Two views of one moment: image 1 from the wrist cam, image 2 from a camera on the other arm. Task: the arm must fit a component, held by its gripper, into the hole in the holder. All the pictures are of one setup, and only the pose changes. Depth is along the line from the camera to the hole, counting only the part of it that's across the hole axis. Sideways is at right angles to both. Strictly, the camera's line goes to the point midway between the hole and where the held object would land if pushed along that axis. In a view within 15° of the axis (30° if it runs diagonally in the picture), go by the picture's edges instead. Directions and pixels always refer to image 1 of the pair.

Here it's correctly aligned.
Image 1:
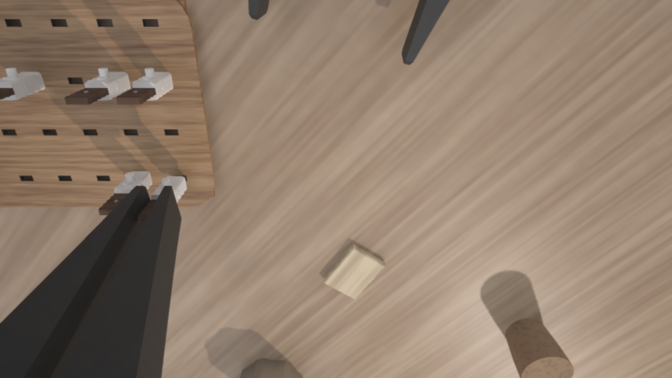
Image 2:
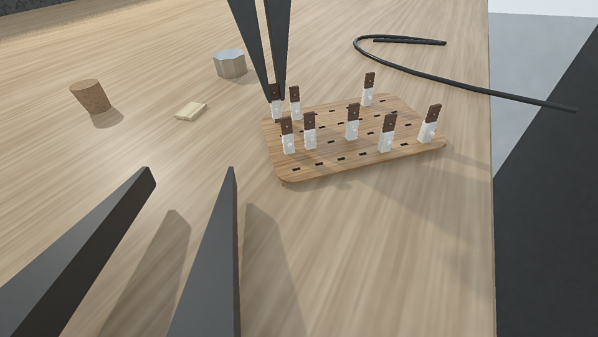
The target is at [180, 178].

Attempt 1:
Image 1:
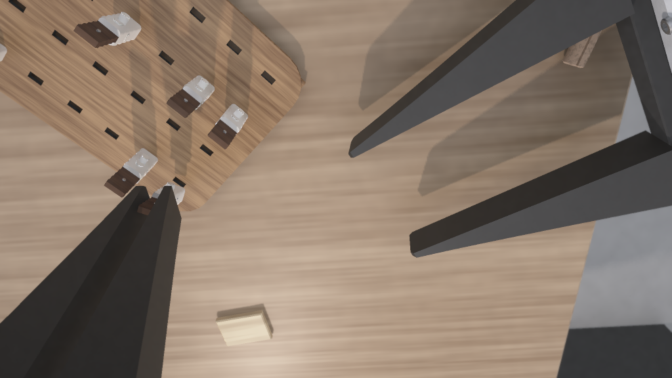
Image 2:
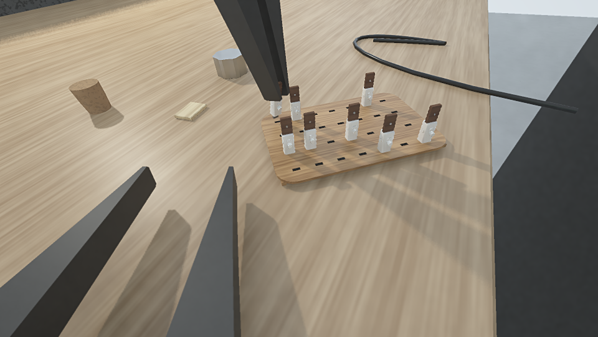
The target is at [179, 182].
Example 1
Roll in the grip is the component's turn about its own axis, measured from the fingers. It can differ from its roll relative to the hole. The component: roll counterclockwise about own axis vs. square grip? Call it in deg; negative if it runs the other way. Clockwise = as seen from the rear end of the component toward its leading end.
-21
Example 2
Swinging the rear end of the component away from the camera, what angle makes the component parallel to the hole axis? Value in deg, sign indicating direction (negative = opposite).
13
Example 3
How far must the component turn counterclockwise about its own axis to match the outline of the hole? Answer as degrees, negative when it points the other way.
-22
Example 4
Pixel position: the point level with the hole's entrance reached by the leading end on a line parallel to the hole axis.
[180, 185]
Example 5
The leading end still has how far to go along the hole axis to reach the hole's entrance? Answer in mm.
4.0 mm

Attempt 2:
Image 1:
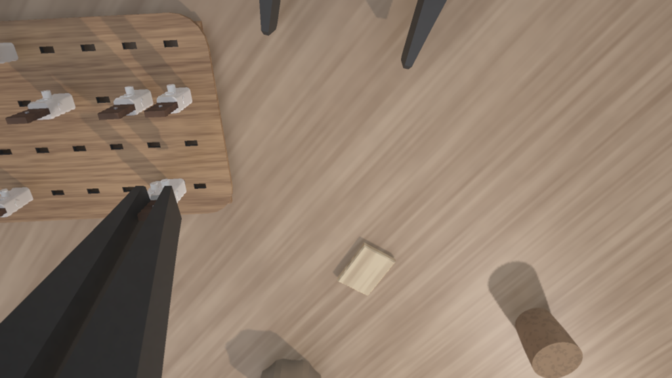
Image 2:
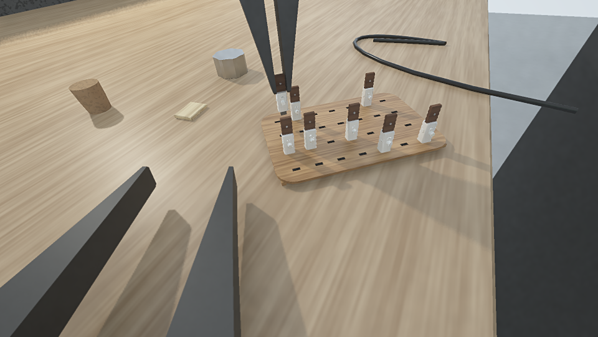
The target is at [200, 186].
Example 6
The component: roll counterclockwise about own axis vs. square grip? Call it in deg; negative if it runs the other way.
3
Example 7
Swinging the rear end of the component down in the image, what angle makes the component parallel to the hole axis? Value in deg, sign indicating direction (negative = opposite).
2
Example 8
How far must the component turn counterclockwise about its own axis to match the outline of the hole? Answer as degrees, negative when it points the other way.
0
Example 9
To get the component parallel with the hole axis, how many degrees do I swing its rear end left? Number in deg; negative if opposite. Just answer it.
1
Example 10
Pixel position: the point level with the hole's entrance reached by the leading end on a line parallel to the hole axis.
[187, 172]
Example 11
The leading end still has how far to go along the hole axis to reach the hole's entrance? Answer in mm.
9.9 mm

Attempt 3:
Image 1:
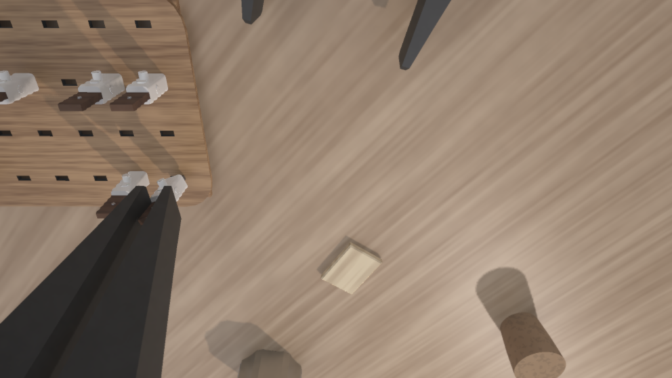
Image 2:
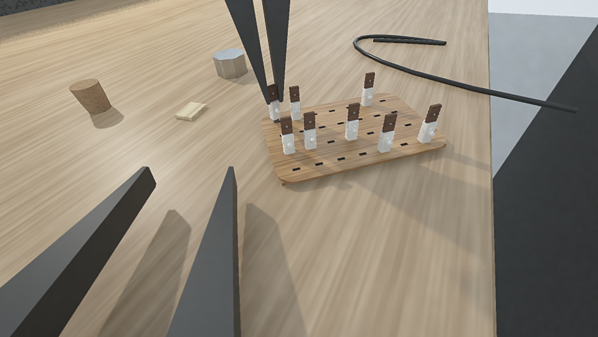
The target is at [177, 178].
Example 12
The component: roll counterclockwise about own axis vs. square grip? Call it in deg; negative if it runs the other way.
20
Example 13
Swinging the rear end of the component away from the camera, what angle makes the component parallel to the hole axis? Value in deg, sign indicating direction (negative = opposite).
2
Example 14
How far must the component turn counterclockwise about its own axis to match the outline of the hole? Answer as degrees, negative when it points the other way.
-20
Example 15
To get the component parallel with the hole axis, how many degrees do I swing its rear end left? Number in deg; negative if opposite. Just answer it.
-2
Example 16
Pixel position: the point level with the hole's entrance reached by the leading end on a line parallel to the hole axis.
[180, 178]
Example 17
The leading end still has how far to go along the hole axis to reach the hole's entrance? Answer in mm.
0.2 mm

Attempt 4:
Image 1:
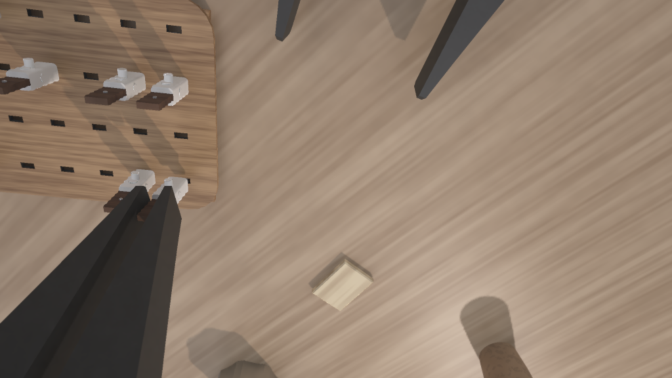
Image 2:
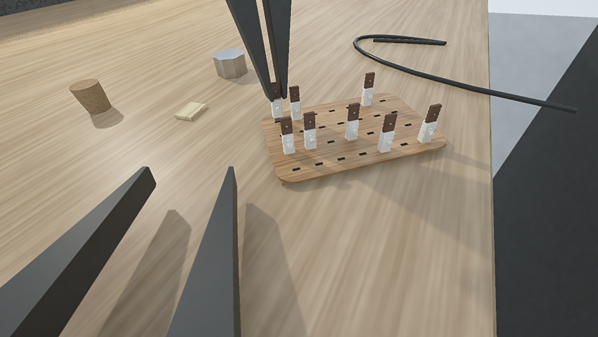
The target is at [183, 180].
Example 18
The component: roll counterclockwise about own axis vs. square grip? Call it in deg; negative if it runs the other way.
-4
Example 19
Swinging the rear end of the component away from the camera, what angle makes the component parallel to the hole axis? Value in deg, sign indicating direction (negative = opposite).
0
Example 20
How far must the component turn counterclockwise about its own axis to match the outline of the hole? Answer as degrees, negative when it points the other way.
-2
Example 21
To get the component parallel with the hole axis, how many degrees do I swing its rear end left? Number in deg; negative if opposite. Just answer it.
-2
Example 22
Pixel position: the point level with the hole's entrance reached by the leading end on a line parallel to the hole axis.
[183, 177]
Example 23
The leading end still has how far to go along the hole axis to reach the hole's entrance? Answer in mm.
2.0 mm

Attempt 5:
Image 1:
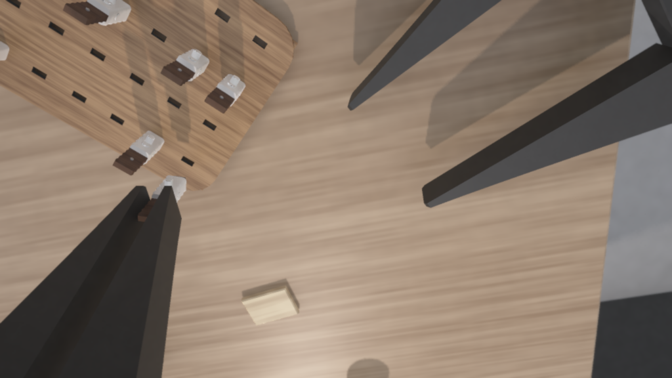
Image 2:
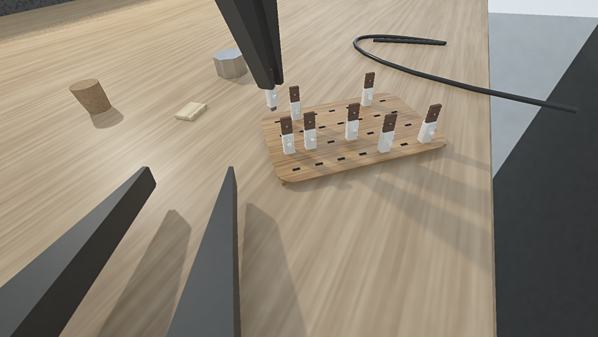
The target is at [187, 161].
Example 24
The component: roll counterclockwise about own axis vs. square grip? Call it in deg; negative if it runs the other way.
-11
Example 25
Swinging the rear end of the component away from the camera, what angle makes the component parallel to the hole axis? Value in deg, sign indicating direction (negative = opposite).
0
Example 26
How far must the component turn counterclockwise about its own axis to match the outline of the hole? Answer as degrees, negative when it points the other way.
-25
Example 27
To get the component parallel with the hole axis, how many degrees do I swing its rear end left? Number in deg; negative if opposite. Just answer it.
0
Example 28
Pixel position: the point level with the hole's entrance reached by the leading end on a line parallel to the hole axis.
[187, 169]
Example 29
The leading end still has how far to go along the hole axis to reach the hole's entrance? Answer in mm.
9.3 mm
